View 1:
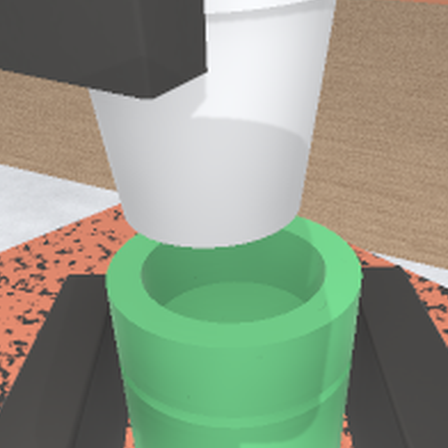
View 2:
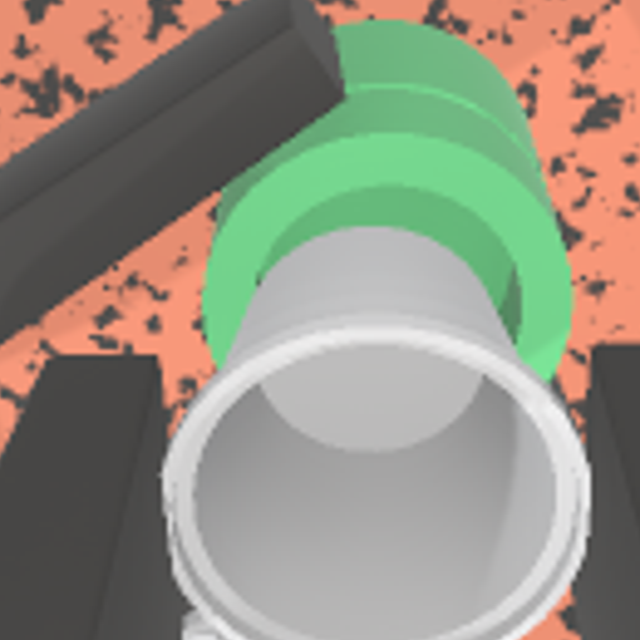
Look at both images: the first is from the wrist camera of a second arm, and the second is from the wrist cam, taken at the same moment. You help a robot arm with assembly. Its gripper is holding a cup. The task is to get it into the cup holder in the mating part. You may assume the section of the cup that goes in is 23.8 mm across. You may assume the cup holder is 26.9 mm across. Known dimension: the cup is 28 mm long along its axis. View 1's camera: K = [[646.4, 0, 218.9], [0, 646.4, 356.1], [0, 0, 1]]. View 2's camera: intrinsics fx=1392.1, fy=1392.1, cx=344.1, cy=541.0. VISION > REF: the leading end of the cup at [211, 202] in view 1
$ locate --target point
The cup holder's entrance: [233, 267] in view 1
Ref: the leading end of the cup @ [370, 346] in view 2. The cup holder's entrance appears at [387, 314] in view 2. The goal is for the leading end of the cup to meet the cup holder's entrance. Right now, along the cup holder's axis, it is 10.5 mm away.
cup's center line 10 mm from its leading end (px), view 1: [207, 129]
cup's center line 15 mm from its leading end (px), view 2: [372, 430]
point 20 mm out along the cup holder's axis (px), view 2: [391, 418]
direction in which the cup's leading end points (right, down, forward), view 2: [0.00, -0.58, 0.81]
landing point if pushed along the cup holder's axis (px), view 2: [369, 295]
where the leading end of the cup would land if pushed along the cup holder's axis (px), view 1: [214, 269]
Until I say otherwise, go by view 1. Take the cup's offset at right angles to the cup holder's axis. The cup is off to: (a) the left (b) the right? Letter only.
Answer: a
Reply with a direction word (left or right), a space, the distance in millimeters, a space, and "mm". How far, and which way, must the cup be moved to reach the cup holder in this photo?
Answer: right 2.7 mm
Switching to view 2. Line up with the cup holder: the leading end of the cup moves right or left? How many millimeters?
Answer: 1.7 mm right
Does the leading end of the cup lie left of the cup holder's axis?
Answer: yes
